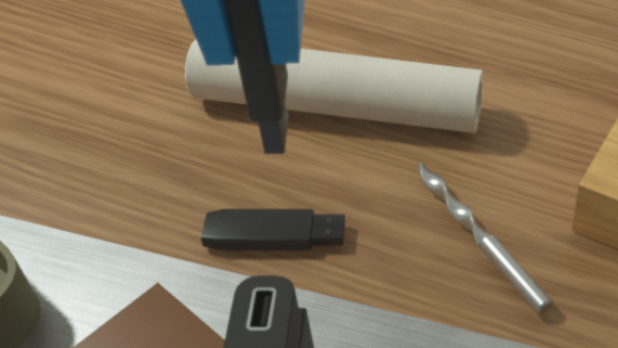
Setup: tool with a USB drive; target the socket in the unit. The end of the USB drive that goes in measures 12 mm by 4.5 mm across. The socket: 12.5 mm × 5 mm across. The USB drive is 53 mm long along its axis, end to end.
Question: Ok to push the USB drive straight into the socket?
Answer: No. Turn the USB drive 3° clockwise, as seen from its top. Move the USB drive 13.3 mm to the left and 4.8 mm further from the camera. Then guide it straight in.
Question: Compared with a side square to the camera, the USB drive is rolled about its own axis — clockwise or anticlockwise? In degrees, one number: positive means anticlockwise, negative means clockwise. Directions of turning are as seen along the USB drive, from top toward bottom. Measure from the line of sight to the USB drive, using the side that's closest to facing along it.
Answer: -12
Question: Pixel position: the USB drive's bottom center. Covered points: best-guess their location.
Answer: (276, 135)
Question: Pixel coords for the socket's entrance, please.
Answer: (261, 308)
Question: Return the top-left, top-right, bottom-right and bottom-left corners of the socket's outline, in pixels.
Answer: (256, 290), (273, 290), (267, 327), (249, 327)
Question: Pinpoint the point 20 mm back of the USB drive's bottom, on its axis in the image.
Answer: (264, 69)
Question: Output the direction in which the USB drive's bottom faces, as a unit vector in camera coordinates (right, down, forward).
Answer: [-0.02, 0.67, 0.74]
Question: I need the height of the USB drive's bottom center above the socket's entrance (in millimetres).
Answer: 71.6 mm
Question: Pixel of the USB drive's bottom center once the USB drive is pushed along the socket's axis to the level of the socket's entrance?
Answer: (311, 310)
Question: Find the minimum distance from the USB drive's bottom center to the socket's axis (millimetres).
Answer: 14.2 mm
